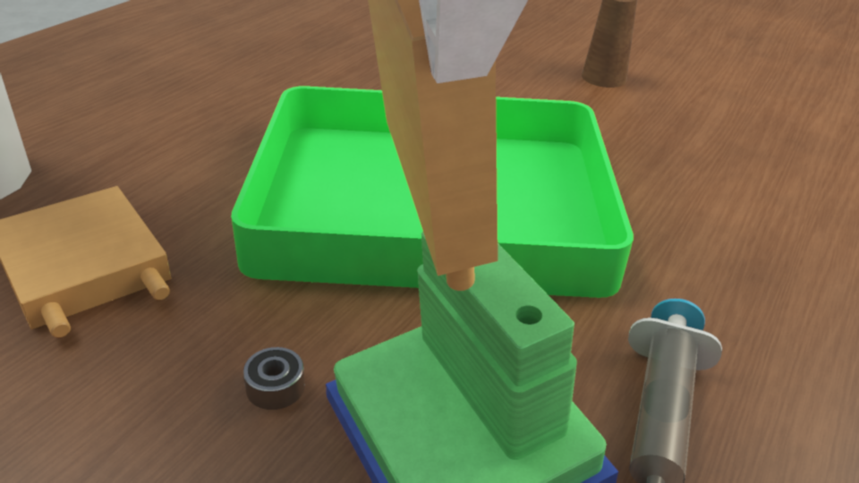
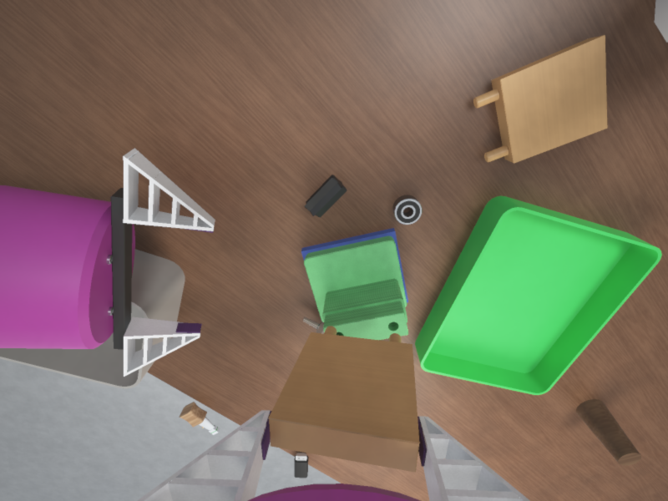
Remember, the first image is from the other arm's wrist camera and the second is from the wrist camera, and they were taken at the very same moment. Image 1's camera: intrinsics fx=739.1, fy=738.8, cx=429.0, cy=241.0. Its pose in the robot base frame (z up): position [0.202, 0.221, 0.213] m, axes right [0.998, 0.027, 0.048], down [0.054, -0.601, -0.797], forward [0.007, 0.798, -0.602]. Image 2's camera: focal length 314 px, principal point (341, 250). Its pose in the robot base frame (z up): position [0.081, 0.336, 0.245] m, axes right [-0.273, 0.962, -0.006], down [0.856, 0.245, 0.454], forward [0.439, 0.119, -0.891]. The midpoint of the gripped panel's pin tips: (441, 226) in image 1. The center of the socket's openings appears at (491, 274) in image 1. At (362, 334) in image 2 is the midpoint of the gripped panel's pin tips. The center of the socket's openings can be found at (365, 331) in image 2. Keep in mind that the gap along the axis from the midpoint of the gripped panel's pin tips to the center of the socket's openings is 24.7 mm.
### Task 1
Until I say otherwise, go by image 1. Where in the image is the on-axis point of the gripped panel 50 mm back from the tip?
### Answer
(426, 73)
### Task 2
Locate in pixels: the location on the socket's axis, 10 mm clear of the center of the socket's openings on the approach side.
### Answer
(492, 248)
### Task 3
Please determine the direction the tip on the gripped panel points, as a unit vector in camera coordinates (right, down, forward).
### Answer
[0.08, 0.66, 0.75]
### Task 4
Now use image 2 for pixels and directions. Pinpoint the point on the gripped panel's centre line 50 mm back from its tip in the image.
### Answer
(351, 392)
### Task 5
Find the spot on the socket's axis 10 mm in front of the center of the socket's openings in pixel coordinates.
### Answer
(366, 340)
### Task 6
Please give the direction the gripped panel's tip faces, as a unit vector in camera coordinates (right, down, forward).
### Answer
[0.17, -0.29, 0.94]
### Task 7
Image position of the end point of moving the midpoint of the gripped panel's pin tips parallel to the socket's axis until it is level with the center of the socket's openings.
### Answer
(361, 312)
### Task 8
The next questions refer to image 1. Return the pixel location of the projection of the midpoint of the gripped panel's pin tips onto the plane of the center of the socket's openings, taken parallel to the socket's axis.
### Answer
(443, 292)
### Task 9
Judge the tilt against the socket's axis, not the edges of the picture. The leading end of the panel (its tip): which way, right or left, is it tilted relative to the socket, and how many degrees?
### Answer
Right, 2°
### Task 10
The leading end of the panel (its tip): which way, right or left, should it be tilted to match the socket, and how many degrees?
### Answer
Left, 2°
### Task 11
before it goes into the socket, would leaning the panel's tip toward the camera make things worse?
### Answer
no
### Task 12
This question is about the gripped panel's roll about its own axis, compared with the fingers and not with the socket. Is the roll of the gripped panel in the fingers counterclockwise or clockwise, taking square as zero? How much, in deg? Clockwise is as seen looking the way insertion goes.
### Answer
0°
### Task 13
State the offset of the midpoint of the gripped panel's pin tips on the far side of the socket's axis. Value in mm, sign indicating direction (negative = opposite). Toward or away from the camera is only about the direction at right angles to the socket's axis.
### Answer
-7.6
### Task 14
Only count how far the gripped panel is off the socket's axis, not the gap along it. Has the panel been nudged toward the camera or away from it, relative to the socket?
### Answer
Toward it
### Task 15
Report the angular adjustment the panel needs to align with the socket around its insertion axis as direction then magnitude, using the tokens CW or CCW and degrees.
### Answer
CCW 14
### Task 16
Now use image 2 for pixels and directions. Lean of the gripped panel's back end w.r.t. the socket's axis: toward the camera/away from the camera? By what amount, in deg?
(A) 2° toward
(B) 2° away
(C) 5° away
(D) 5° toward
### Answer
D
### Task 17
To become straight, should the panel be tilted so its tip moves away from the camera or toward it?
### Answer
It should be tilted so its tip moves toward the camera.
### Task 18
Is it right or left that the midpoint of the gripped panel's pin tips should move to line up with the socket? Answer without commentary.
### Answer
Right
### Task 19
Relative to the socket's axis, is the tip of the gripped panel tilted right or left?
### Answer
Right
